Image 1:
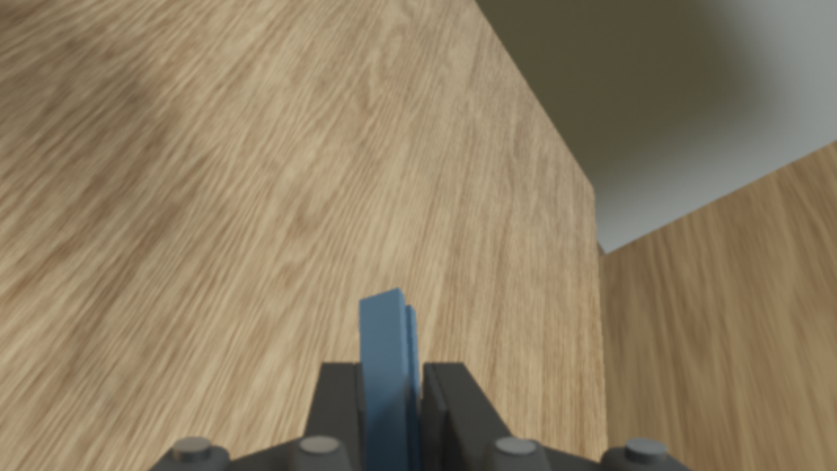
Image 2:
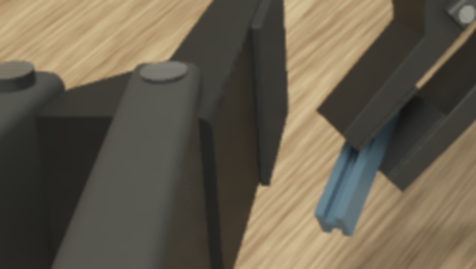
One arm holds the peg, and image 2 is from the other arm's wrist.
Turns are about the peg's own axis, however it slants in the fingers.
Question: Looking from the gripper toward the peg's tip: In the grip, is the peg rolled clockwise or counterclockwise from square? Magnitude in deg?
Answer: counterclockwise, 27°

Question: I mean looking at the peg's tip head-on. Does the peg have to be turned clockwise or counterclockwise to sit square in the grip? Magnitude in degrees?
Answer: counterclockwise, 27°

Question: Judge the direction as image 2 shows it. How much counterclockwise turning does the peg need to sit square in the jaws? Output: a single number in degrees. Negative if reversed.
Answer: 27
